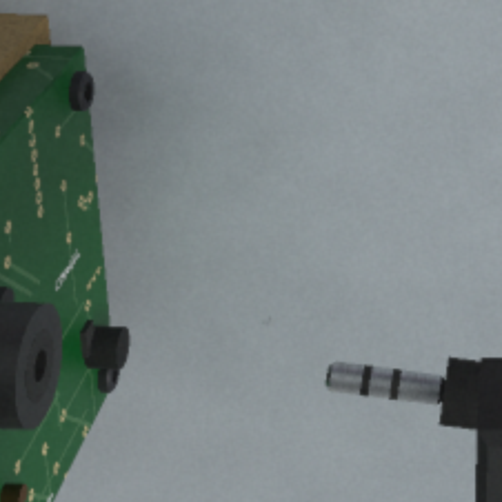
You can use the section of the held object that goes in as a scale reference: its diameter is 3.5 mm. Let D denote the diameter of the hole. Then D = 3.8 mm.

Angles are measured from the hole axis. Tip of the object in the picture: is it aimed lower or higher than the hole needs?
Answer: higher
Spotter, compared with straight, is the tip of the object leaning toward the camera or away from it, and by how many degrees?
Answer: Toward the camera, 3.8°
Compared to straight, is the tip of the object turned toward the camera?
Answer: Yes
